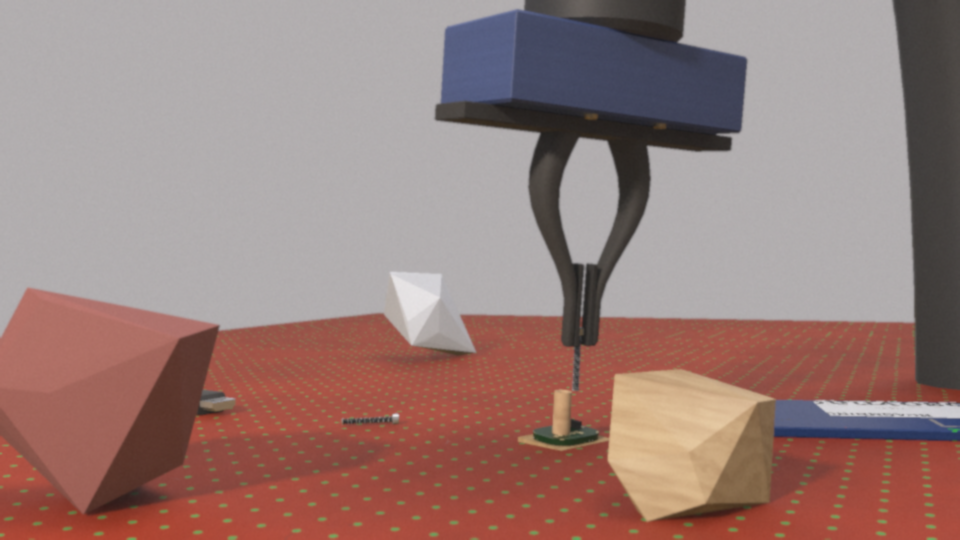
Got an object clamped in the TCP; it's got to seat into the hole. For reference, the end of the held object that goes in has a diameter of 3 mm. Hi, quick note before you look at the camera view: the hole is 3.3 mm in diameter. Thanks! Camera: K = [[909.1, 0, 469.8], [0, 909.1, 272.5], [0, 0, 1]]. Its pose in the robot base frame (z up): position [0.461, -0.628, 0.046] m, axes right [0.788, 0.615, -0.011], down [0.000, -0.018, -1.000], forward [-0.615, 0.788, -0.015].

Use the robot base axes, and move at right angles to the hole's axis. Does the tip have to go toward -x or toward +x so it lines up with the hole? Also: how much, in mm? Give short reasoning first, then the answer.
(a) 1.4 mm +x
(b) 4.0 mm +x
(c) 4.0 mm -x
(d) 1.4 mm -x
Move to the right ≈ -4.8 mm, along [0.85, 0.52, -0.06]
Move further from the camera ≈ -0.1 mm, along [-0.52, 0.85, 0.05]
x: -4.8 × 0.85 + -0.1 × -0.52 = -4.0 mm
Answer: c
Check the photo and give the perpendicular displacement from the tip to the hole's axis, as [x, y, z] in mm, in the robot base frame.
[-4.1, -2.6, 0.3]
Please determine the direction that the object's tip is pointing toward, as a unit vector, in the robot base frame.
[-0.07, 0.01, -1.00]
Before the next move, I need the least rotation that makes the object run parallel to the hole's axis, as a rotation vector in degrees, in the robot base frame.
[0, 1, 0]
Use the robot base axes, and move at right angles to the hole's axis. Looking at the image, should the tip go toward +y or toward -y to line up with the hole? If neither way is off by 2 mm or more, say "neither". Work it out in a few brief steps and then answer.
Move to the right ≈ -4.8 mm, along [0.85, 0.52, -0.06]
Move further from the camera ≈ -0.1 mm, along [-0.52, 0.85, 0.05]
y: -4.8 × 0.52 + -0.1 × 0.85 = -2.6 mm
Answer: -y
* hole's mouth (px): (563, 391)
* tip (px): (575, 390)
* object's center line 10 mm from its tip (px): (576, 365)
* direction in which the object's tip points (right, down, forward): [-0.04, 1.00, 0.06]
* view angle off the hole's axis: 79 deg
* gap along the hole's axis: 0.6 mm
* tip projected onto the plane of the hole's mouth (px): (575, 392)
